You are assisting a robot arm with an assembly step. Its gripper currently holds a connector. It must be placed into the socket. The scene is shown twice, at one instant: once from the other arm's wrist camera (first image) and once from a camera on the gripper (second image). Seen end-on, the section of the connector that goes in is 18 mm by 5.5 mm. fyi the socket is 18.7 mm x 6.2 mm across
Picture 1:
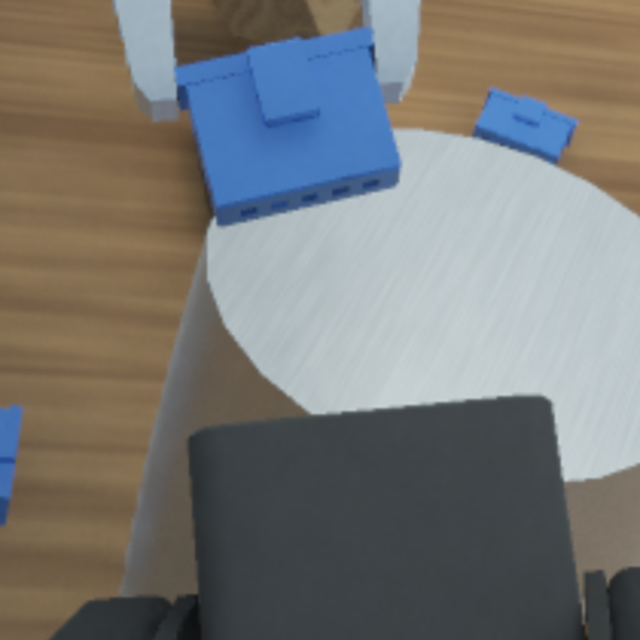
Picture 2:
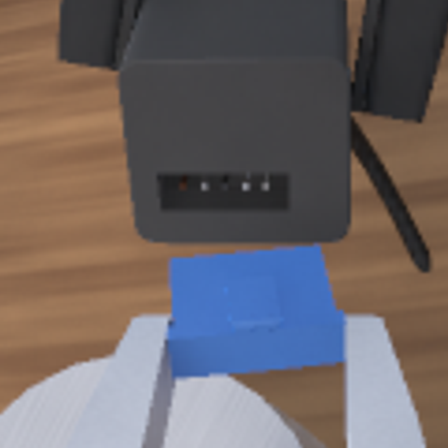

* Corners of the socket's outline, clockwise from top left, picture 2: [157, 174], [289, 173], [290, 210], [160, 210]
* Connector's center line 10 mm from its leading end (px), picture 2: [253, 322]
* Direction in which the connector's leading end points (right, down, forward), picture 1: [0.28, 0.89, -0.35]
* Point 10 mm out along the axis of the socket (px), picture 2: [218, 233]
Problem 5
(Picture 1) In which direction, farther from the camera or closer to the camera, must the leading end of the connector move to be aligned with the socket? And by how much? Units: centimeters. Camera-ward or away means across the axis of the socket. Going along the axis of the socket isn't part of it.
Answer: Farther, 0.6 cm
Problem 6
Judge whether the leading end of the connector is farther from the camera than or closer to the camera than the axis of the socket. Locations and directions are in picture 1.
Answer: Closer
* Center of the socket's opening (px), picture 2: [223, 192]
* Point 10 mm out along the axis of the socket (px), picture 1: [373, 363]
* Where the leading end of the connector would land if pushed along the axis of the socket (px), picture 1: [335, 455]
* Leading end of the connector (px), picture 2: [245, 268]
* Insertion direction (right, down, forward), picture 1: [0.13, 0.92, -0.38]
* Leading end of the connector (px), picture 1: [310, 198]
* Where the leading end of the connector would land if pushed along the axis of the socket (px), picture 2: [256, 156]
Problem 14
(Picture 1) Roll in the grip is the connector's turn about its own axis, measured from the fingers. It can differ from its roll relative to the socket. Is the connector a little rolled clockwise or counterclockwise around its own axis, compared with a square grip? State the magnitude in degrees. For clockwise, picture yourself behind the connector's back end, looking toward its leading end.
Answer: 0°
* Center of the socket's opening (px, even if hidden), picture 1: [385, 465]
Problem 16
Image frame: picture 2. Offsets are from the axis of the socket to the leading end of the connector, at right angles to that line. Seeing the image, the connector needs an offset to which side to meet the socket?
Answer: The left
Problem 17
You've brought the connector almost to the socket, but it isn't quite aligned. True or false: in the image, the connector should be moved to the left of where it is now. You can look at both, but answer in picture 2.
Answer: True
